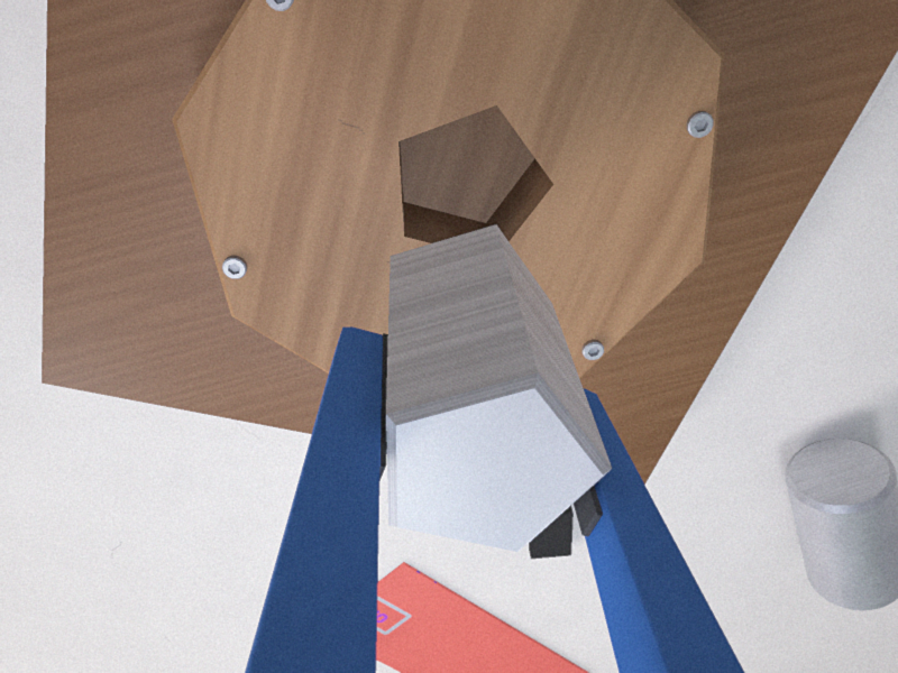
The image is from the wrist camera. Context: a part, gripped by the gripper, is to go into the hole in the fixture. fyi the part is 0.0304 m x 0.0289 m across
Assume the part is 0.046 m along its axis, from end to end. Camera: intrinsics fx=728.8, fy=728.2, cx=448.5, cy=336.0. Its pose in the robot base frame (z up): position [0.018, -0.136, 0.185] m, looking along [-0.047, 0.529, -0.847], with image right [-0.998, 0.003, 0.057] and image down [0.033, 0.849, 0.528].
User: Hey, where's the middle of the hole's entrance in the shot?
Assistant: (469, 187)
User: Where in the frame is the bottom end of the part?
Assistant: (463, 300)
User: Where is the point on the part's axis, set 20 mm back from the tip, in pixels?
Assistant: (472, 362)
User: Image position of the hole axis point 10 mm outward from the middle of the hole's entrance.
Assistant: (474, 206)
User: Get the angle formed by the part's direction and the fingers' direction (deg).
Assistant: 0
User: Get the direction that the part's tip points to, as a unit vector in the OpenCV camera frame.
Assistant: [-0.06, -0.53, 0.85]
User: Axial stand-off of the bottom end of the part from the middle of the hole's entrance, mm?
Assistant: 25.4 mm
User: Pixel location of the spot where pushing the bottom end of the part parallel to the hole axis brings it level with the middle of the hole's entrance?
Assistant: (454, 241)
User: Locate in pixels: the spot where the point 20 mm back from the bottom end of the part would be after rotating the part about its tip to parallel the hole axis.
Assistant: (472, 362)
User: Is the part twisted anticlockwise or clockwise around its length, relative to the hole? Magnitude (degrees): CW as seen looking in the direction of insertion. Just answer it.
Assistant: 3° clockwise
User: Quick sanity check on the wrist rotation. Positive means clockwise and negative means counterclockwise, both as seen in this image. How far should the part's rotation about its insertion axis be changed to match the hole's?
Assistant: -3°
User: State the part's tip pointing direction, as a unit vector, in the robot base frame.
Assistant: [0.00, 0.00, -1.00]
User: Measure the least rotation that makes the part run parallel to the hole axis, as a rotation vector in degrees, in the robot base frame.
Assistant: [0, 0, 0]
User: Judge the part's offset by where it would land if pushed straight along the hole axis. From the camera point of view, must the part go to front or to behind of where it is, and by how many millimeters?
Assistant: To front, 10.9 mm
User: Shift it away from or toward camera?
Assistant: Toward
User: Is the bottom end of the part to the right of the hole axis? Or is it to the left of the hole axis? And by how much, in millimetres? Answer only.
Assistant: 5.1 mm left
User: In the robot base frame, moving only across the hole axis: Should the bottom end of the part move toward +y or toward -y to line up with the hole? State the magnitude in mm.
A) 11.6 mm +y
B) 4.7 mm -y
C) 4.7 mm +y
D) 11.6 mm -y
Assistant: D
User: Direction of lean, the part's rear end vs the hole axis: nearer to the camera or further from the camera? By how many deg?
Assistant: 0°
